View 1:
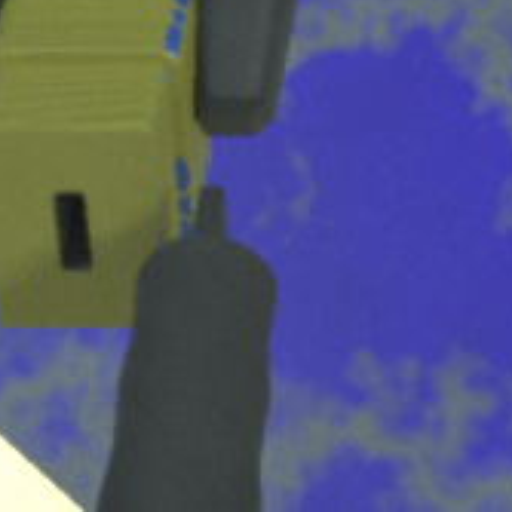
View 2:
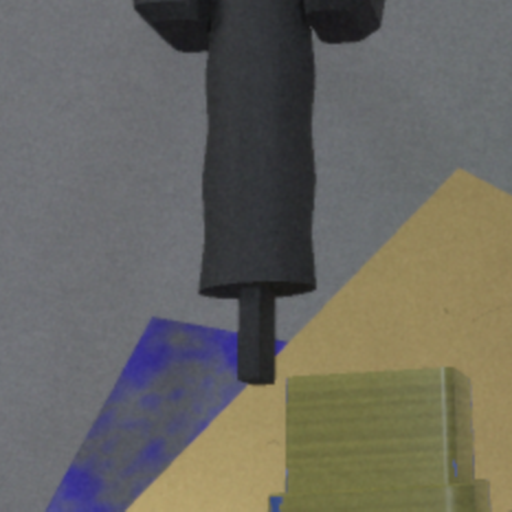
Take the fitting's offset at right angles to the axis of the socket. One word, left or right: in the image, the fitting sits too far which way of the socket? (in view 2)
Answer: left
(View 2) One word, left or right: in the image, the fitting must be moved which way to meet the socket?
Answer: right
